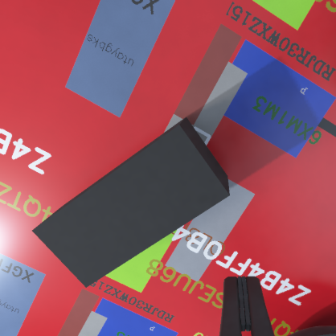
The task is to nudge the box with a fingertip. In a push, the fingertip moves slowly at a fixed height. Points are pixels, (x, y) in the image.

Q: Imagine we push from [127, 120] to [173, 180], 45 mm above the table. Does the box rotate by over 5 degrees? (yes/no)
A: yes
